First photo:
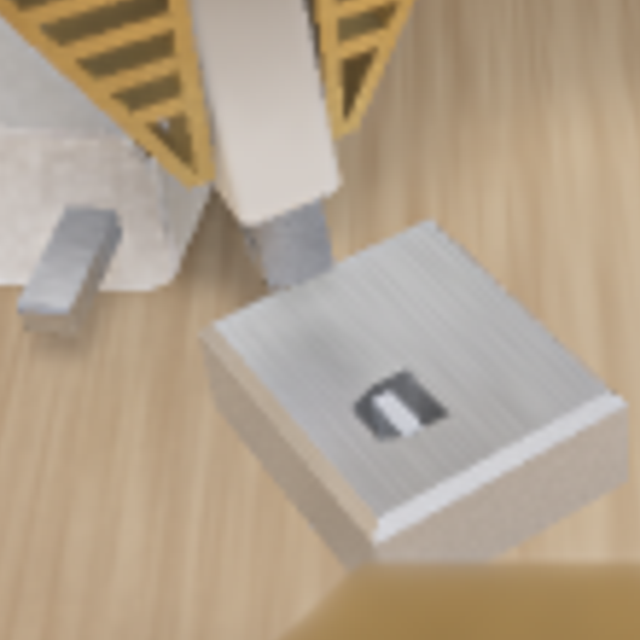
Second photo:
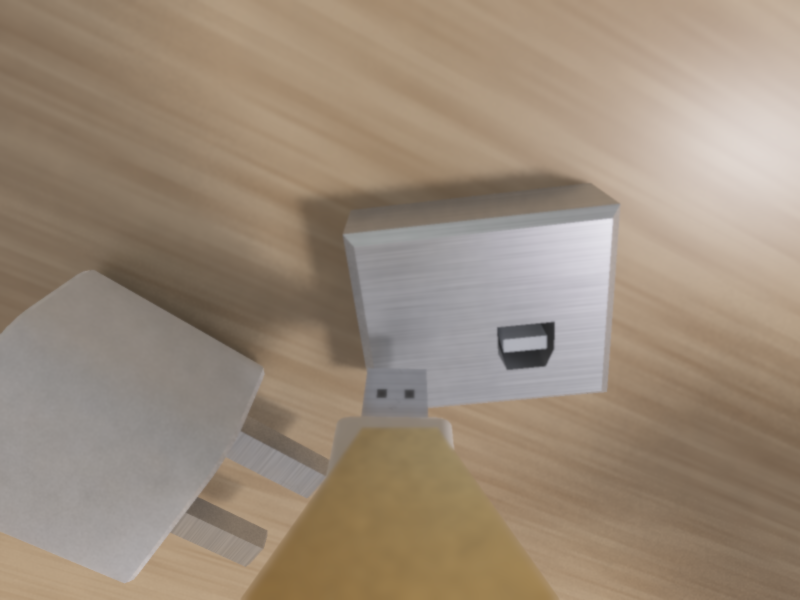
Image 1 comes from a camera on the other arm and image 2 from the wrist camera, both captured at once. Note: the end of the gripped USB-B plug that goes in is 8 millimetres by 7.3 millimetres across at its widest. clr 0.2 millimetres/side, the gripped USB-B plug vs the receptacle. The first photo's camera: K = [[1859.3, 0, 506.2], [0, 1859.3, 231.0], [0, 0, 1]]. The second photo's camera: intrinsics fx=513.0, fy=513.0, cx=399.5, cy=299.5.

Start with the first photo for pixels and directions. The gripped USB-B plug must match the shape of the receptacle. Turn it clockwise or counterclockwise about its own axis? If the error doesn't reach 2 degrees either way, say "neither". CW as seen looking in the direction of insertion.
Counterclockwise
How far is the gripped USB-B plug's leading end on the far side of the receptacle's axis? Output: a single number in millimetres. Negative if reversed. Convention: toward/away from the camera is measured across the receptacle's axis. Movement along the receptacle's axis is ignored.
17.4
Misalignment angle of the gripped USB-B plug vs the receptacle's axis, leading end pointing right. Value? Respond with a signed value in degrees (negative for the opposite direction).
2
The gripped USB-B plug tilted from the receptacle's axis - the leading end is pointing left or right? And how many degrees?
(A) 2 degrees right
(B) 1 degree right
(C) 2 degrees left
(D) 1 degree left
A
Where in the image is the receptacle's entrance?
(396, 407)
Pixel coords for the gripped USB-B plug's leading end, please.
(290, 262)
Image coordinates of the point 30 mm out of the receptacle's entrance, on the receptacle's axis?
(365, 183)
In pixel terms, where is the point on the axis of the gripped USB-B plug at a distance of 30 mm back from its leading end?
(237, 33)
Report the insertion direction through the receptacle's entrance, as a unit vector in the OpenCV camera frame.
[0.06, 0.75, 0.66]
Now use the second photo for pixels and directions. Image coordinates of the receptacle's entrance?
(526, 346)
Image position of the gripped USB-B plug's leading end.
(397, 388)
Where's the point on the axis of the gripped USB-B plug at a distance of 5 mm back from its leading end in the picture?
(396, 412)
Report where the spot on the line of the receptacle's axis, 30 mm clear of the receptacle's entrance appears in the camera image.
(592, 508)
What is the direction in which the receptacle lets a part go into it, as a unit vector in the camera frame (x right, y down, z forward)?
[0.01, -0.44, 0.90]
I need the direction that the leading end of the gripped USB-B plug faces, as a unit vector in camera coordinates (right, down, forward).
[0.02, -0.47, 0.88]
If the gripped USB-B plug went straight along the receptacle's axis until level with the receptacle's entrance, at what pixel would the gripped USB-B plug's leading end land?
(397, 362)
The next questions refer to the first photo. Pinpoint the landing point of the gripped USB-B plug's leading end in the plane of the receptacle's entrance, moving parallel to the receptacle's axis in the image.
(298, 308)
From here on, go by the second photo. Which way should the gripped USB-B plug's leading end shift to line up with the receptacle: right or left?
Right
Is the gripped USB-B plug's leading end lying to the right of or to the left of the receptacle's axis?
Left
